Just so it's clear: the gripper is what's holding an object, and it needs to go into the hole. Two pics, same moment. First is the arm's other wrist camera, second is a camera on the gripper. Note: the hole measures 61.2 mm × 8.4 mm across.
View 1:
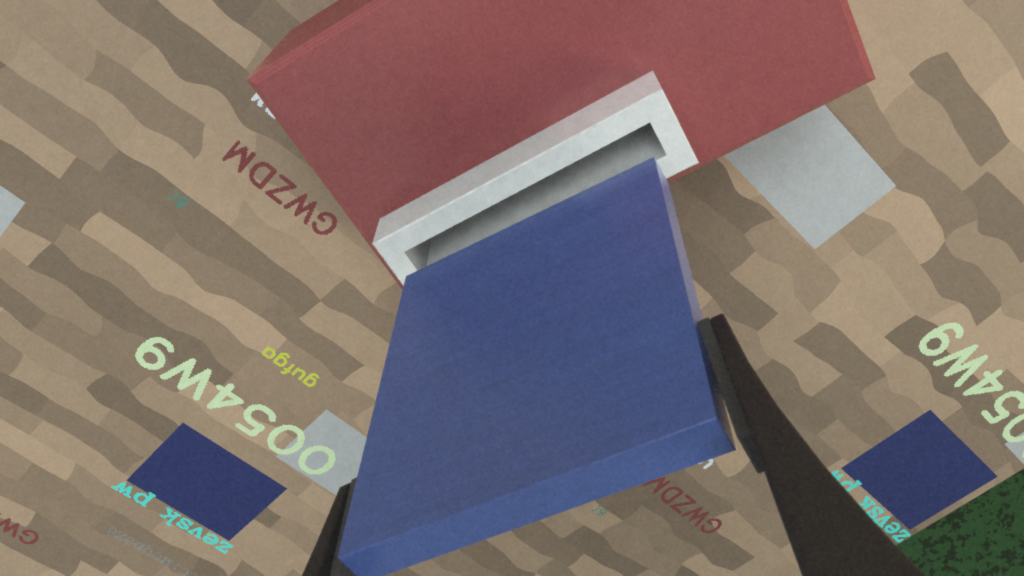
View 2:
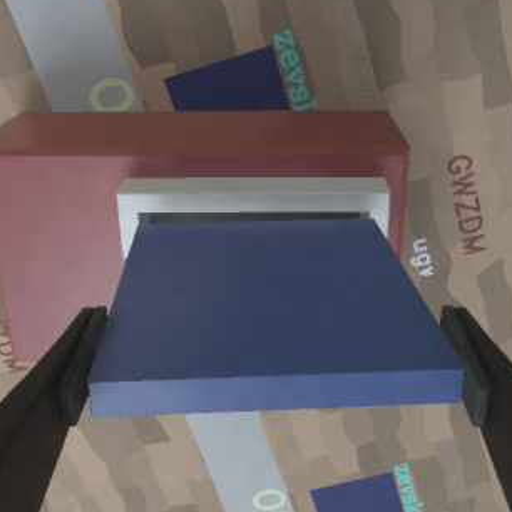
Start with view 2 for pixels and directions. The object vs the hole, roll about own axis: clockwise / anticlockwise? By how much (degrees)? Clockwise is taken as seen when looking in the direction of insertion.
0 deg

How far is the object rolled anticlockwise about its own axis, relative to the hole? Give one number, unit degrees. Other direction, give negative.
0

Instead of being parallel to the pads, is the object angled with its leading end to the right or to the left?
Left

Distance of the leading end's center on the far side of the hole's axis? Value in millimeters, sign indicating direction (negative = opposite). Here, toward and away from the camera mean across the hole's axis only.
-1.7

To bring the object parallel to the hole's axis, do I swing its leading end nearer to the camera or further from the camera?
Nearer

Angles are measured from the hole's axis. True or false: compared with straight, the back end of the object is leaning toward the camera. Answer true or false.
true
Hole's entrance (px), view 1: x=531, y=204
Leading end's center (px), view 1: x=531, y=230
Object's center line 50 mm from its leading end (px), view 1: x=527, y=387
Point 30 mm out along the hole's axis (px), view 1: x=534, y=271
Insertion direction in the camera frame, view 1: [0.00, -0.50, 0.86]
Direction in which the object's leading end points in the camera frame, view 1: [0.03, -0.56, 0.82]
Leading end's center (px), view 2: x=256, y=233
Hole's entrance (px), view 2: x=253, y=226
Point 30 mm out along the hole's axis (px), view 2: x=250, y=275
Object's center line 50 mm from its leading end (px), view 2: x=268, y=321
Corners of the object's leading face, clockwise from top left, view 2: x=137, y=224, x=373, y=218, x=372, y=242, x=140, y=249
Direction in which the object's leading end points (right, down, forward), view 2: [-0.06, -0.42, 0.91]
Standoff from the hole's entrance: 8.8 mm
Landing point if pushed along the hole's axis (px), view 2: x=257, y=221
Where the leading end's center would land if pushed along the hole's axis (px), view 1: x=530, y=213

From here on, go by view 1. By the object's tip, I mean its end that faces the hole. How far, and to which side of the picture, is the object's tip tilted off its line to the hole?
2° to the right

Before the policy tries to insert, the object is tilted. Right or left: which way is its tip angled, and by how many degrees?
Right, 2 degrees
